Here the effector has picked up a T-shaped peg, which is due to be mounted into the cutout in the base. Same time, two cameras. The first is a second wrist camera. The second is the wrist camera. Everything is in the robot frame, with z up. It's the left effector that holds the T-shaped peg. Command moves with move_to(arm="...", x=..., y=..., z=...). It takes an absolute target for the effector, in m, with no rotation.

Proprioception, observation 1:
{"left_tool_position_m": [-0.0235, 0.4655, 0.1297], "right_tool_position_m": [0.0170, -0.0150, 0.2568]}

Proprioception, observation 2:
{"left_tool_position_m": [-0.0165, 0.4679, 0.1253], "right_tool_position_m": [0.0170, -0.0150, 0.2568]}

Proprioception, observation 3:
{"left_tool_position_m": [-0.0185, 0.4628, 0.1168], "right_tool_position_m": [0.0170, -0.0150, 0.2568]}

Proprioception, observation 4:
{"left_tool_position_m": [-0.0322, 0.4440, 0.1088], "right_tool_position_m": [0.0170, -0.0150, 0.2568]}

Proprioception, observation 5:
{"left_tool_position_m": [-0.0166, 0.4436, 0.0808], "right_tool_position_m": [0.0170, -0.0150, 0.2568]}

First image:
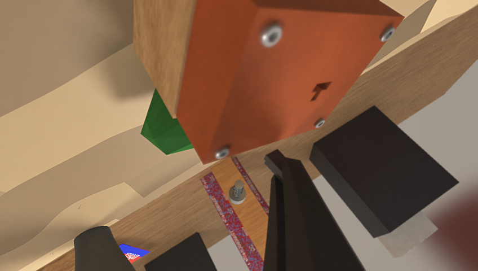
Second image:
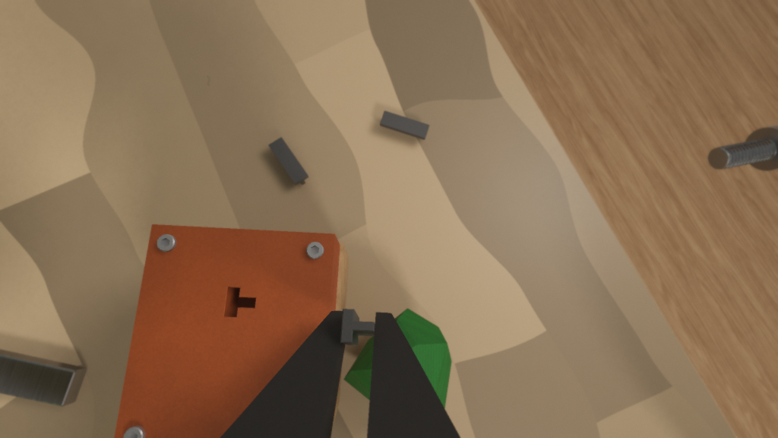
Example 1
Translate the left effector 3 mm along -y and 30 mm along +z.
move_to(arm="left", x=-0.0166, y=0.4406, z=0.1108)
